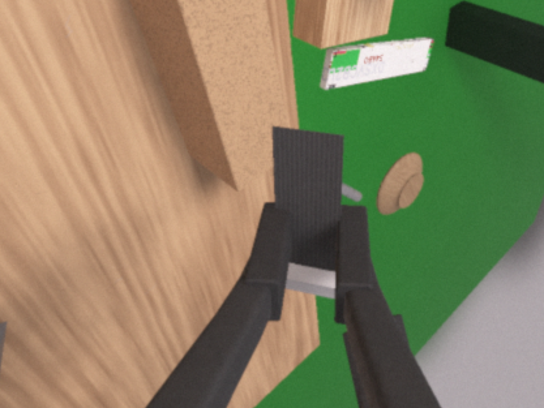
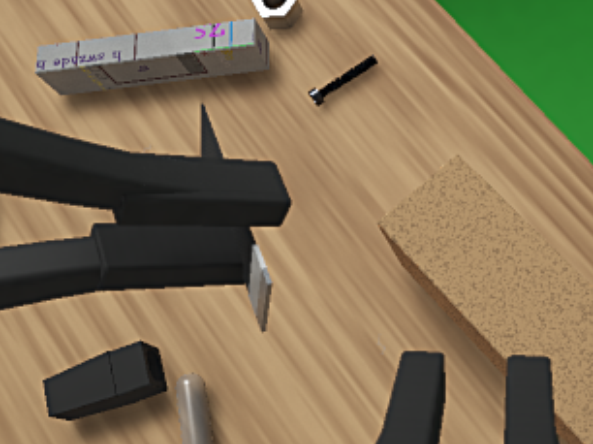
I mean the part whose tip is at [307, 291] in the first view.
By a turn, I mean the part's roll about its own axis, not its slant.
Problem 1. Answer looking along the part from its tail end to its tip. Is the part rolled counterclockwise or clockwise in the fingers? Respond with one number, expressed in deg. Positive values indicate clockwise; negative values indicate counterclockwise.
14
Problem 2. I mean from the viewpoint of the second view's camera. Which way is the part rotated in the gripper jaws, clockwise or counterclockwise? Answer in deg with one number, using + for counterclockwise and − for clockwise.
14
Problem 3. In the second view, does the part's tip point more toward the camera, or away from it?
Toward
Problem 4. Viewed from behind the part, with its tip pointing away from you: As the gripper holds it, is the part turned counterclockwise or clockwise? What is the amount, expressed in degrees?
Clockwise, 14 deg
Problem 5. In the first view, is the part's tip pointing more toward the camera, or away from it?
Away
